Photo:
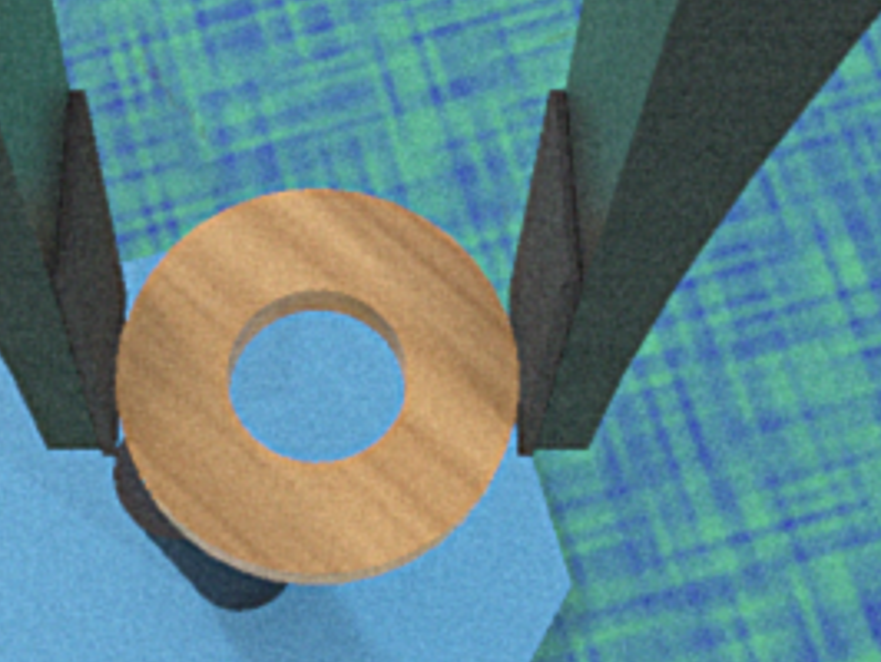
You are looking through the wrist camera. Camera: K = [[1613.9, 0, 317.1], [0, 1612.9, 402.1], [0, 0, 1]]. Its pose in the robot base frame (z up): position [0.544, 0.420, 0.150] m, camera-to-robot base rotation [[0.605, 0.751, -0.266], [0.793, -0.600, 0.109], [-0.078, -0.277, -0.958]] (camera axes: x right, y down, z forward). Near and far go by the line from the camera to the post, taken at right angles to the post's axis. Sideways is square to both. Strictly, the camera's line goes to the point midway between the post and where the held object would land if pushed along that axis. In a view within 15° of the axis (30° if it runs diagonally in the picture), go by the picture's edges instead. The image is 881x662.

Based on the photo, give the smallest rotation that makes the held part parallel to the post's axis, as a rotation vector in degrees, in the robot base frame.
[4, -3, 0]
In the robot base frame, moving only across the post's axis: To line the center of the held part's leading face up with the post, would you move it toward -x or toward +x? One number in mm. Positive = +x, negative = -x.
-5.4
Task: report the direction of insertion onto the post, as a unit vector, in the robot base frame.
[0.00, 0.00, -1.00]
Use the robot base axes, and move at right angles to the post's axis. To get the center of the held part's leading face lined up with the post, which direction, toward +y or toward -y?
-y
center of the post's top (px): (183, 469)
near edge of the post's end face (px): (211, 532)
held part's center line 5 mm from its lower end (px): (317, 376)
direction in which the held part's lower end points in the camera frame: [0.00, 0.28, 0.96]
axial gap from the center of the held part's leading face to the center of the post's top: 12.1 mm
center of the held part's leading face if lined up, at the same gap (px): (162, 437)
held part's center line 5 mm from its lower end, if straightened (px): (312, 376)
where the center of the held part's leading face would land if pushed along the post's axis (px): (327, 428)
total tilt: 4.5°
